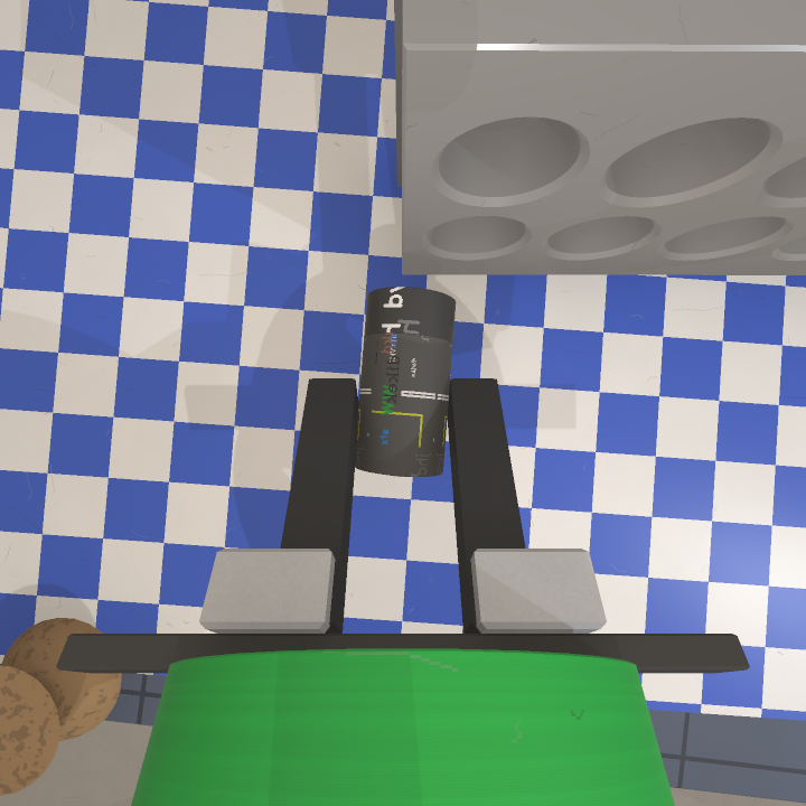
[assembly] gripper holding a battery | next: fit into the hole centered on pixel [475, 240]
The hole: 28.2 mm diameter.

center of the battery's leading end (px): x=411, y=299
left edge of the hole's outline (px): x=427, y=242
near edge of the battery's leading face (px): x=407, y=286
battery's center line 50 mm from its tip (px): x=398, y=469
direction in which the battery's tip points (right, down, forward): [0.08, -1.00, 0.02]
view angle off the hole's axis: 68.1°
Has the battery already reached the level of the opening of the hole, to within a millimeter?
no
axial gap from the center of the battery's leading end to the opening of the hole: 17.1 mm
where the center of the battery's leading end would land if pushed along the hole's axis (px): x=411, y=241
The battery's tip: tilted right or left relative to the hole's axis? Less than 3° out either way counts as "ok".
right
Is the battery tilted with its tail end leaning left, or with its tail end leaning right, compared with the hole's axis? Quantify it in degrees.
left, 4.4°
